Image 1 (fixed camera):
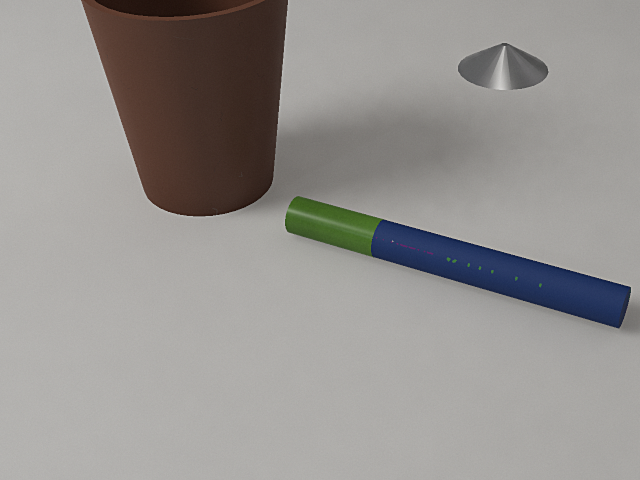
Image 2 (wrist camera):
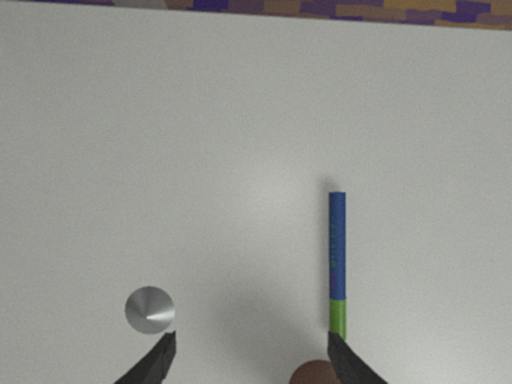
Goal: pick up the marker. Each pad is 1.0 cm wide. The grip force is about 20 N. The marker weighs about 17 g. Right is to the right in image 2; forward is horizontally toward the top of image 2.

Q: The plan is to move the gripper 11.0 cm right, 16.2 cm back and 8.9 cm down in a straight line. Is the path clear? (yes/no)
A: yes
